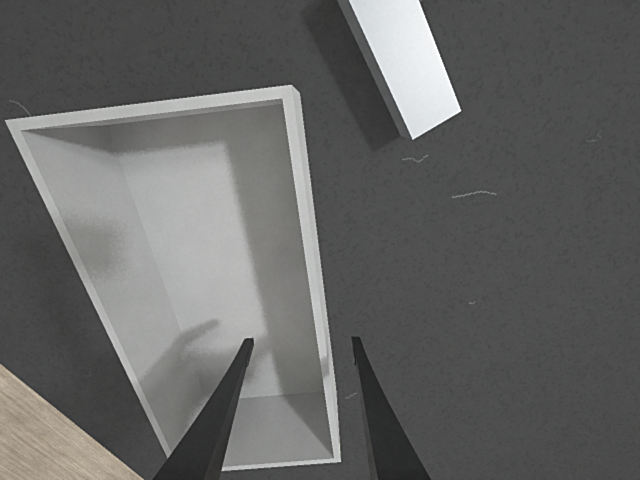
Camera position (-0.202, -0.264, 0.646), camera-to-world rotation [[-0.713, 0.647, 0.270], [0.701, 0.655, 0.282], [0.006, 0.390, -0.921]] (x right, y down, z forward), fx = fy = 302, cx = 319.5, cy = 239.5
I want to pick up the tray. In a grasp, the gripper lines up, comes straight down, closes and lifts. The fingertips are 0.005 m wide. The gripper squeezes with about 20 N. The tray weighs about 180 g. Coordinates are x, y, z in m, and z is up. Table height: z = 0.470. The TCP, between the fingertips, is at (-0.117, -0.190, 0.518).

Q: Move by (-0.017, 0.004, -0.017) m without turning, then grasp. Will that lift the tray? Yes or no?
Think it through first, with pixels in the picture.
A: Open fingertips: (283, 307) and (374, 306)
Their height above the table: 0.031 m
Way in: clear.
The fingers overlap it by 0.023 m from their tips.
Width at the pads: 0.004 m
Once gripped, the pads press on it about 5° from head-on.
Weight: about 180 g
Center of mass: (234, 297), 0.052 m horizontally from the middle of where it's gripped
The pads can hold that.
Answer: Yes

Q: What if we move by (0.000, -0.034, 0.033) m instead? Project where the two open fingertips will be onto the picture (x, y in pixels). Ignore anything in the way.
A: (173, 349) and (302, 348)

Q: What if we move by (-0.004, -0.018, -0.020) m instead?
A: (242, 295) and (332, 293)

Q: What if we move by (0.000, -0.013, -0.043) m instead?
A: (251, 283) and (330, 282)

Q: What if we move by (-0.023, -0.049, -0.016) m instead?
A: (217, 241) and (317, 240)

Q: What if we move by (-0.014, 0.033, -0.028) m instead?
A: (316, 327) and (398, 326)

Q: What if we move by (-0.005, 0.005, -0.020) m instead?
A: (272, 318) and (359, 317)
